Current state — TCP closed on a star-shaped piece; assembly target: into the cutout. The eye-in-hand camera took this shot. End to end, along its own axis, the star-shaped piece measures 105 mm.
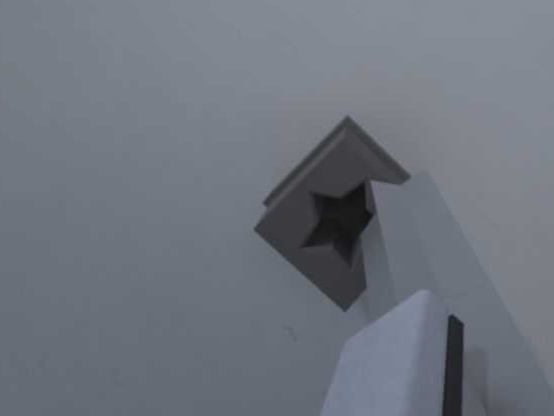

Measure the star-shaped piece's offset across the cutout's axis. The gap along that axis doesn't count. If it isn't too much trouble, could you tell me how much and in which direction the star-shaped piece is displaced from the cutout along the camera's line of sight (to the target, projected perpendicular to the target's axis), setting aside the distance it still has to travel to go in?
5.0 mm toward the camera
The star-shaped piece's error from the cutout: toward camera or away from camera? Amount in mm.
Toward camera, 5.0 mm.
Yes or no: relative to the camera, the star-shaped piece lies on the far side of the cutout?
No
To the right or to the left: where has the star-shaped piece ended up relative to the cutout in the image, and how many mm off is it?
To the right, 15.8 mm
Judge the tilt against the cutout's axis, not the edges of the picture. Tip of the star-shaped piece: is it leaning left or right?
Left.
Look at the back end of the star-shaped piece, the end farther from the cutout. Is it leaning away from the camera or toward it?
Away
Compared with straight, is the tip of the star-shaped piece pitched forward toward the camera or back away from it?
The tip is pitched forward toward the camera.
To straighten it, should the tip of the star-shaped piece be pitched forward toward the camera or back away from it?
The tip should be pitched back away from the camera.
